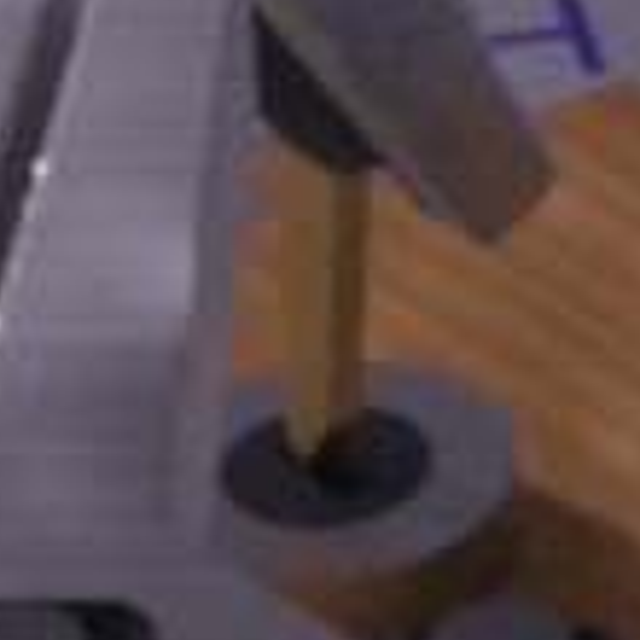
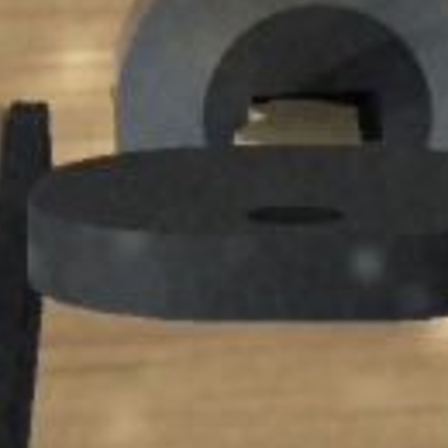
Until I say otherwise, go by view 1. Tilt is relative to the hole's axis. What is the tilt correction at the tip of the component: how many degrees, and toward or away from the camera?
8° away from the camera

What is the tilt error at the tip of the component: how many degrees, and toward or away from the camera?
8° toward the camera

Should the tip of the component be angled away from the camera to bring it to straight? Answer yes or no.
yes

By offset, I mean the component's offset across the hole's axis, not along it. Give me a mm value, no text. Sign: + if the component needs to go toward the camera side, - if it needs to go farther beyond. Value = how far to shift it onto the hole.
1.1

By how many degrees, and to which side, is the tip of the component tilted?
7° to the left

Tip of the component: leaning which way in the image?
Left

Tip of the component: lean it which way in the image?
Right
